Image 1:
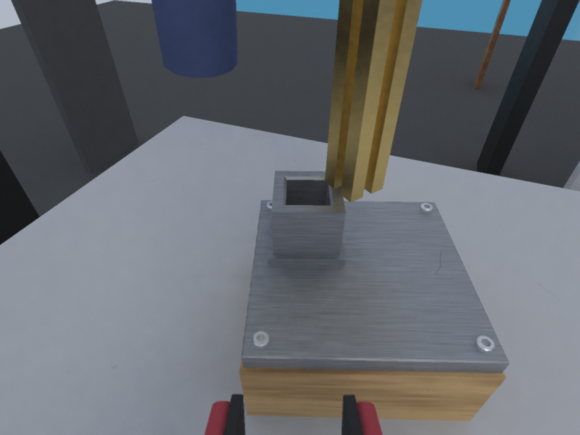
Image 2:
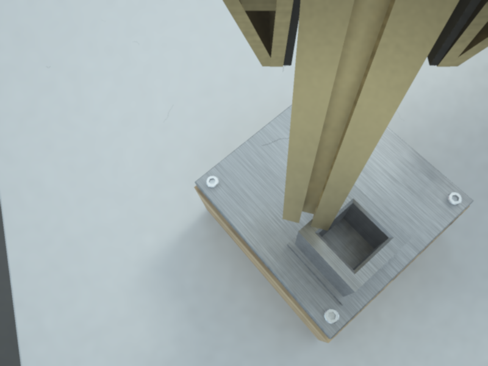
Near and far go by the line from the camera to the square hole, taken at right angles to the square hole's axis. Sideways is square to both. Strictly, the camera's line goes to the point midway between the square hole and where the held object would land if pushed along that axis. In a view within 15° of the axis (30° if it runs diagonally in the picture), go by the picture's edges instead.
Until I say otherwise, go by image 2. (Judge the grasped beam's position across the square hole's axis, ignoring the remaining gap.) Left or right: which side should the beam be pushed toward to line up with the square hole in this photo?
right
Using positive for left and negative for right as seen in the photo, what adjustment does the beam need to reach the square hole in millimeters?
-17.0 mm
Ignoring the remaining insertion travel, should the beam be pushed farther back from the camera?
No.
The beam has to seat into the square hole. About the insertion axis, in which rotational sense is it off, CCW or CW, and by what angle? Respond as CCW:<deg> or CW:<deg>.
CCW:33
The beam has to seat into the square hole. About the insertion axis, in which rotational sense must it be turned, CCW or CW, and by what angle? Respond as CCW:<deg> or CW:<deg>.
CW:33
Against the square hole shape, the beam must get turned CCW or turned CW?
CW
